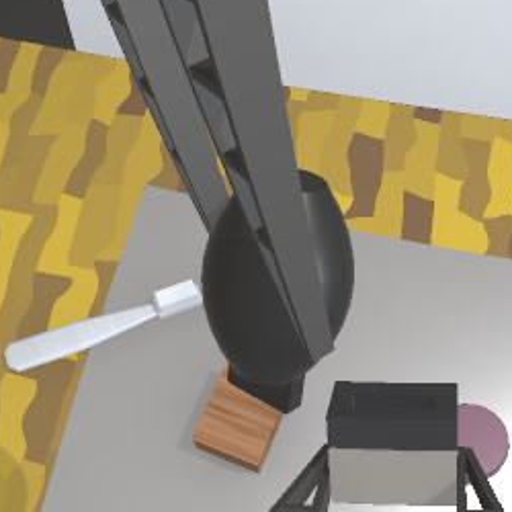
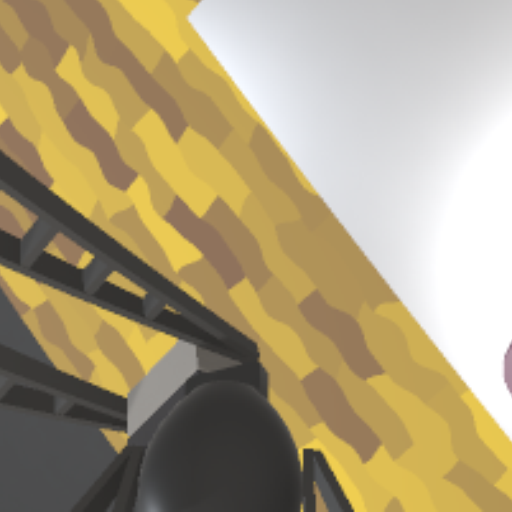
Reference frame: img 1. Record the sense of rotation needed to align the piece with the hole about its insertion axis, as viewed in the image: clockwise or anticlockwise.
anticlockwise
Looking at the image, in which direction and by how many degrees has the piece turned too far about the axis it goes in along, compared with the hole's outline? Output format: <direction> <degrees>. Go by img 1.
clockwise 28.1
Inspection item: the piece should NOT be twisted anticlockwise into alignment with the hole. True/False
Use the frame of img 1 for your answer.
False
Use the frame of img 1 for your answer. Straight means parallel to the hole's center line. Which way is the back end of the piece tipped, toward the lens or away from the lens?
Toward the lens
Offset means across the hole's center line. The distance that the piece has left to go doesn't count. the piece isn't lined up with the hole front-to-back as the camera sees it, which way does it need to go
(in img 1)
back, away from the camera
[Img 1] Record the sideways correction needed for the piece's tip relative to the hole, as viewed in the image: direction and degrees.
Right, 9.7°
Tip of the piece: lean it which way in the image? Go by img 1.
Right
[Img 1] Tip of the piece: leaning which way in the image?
Left
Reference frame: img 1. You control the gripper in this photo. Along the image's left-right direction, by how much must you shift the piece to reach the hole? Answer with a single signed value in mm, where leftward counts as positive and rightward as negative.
-27.3 mm
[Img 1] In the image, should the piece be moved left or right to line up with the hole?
Right
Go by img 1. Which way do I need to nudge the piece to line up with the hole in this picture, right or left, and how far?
Right, 27.3 mm
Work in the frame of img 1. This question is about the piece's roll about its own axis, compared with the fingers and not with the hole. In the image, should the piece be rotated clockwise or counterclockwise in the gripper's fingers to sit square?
clockwise
